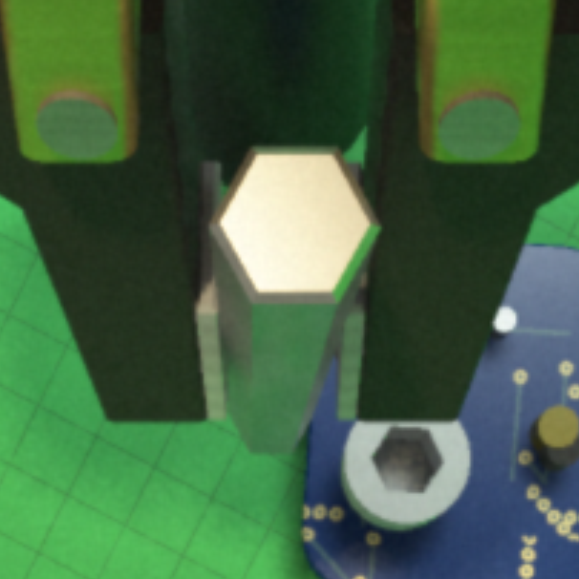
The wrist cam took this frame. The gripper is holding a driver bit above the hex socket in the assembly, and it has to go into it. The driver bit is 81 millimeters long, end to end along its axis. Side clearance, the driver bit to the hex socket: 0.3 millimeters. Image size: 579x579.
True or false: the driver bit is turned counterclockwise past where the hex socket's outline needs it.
True
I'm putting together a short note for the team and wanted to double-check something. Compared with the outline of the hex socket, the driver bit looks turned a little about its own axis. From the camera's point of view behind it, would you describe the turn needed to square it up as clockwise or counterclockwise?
Clockwise
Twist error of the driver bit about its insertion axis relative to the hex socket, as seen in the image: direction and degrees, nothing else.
counterclockwise 4°
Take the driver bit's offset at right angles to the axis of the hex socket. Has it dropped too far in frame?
No
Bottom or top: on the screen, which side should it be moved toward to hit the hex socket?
bottom
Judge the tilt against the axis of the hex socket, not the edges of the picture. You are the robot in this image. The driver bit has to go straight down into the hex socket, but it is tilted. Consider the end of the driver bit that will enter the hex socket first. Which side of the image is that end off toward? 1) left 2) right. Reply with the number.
1
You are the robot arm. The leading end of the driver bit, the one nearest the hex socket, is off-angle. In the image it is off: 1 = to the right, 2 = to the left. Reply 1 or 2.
2
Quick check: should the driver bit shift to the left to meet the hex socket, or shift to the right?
It should shift to the right.
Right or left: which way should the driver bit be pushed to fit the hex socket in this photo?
It should be pushed to the right.
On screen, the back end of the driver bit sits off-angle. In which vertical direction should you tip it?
Up
